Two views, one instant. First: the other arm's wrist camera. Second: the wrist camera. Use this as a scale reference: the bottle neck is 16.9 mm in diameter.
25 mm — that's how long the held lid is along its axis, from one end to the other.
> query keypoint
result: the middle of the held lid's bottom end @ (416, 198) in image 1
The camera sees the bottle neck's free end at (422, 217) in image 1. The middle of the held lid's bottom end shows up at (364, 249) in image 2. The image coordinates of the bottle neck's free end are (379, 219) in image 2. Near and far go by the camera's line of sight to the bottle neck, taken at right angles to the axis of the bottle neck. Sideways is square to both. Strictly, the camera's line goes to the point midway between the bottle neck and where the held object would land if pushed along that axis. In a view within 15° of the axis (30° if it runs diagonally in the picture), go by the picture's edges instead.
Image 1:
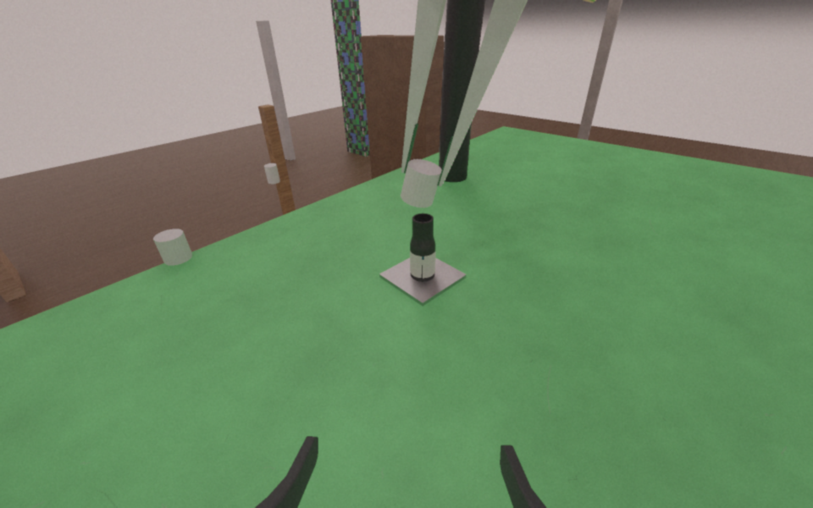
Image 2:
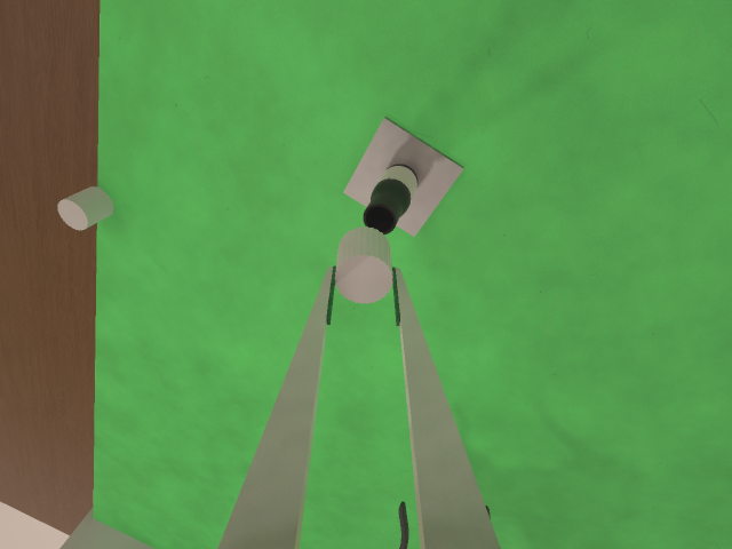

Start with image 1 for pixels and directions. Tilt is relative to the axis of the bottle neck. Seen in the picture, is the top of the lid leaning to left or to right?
right

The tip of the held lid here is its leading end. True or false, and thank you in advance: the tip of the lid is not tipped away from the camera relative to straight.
False

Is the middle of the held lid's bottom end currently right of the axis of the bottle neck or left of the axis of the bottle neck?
left

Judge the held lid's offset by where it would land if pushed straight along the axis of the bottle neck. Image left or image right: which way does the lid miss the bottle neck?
Image left

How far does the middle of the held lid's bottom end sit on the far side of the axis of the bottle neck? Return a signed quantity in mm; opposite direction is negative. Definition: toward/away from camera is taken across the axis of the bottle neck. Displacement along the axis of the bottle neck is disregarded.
-6.0

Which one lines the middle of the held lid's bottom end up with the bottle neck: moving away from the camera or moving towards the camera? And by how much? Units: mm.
away, 6.0 mm
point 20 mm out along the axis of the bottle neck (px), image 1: (422, 193)
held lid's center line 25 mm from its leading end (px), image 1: (425, 167)
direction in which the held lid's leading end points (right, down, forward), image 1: [-0.22, 0.77, 0.59]
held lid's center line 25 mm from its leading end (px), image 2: (363, 279)
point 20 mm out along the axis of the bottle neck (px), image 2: (369, 238)
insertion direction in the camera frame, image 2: [0.25, -0.52, 0.81]
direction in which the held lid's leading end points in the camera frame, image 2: [0.00, -0.54, 0.84]
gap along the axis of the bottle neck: 18.6 mm
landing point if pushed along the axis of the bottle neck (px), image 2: (373, 232)
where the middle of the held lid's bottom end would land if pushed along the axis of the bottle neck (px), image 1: (416, 221)
